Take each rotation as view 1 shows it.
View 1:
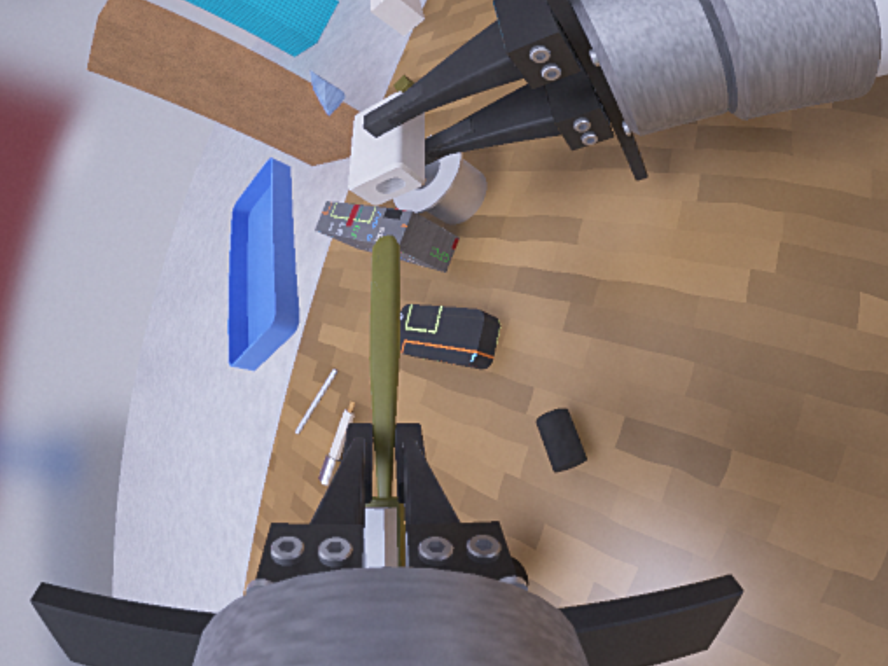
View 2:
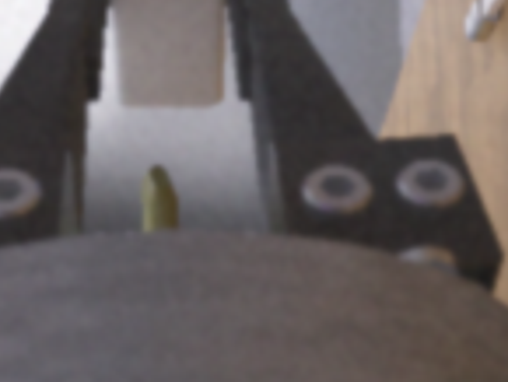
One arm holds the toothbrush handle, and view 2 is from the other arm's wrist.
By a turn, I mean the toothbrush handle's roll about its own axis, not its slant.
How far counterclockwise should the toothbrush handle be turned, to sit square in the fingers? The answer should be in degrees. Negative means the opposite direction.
-24
